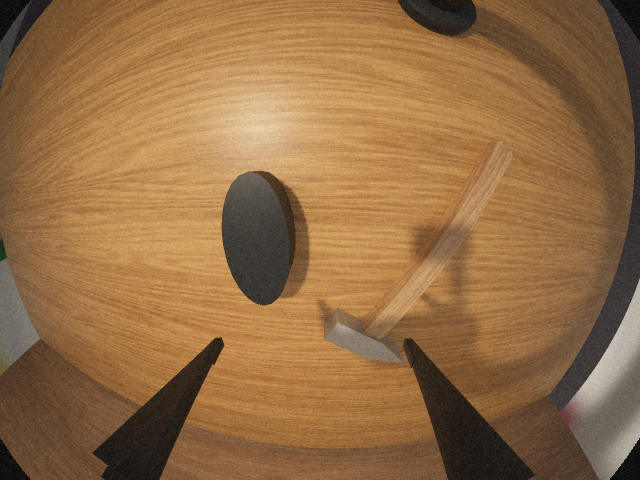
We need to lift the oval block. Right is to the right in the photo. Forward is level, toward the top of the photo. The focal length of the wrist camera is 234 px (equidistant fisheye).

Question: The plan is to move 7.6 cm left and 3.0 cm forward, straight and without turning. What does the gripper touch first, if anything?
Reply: Nothing

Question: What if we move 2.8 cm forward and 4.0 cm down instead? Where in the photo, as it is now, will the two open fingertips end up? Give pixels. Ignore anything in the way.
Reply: [239, 263] and [392, 260]

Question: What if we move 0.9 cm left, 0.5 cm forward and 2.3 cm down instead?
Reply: [222, 309] and [380, 310]

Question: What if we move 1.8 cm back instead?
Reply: [230, 363] and [397, 365]

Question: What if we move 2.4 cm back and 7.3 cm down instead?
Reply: [261, 305] and [374, 304]

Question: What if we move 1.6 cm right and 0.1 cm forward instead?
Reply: [250, 343] and [431, 338]

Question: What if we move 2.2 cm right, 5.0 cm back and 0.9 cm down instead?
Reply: [276, 388] and [415, 383]

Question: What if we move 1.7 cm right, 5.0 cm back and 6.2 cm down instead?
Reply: [281, 338] and [392, 336]

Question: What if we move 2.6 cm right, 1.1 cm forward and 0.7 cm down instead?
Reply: [270, 321] and [449, 313]
